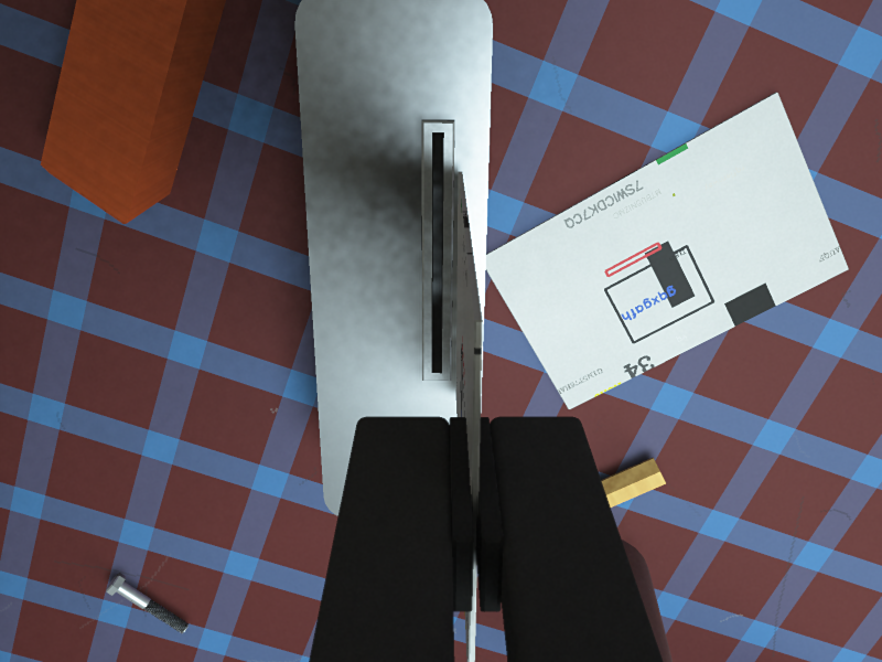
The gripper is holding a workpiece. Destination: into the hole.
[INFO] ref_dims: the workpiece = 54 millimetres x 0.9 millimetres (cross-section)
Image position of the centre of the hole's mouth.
(437, 260)

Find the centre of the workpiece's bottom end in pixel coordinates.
(459, 291)

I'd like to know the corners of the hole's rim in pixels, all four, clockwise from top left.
(432, 132), (444, 132), (441, 373), (431, 373)

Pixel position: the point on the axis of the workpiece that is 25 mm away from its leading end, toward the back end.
(461, 334)

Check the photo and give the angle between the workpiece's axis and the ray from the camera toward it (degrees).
20°

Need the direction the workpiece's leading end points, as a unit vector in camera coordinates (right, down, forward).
[0.00, -0.39, 0.92]

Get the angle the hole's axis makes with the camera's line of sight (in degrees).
17°

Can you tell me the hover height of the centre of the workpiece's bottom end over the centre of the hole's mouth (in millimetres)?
0.1 mm

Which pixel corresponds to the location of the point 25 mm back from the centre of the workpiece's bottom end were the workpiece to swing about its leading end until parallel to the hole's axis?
(461, 334)

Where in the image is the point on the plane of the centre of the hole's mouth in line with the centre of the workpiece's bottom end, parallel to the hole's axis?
(458, 291)

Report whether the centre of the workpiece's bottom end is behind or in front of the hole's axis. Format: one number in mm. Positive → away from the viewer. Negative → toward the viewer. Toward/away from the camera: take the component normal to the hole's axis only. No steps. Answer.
7.5

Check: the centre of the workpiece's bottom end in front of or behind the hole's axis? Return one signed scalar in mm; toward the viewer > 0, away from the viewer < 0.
-7.5

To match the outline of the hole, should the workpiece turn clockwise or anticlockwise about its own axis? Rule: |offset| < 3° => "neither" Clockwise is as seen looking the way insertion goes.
neither

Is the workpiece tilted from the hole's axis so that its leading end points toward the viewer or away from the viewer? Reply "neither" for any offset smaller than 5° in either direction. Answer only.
neither
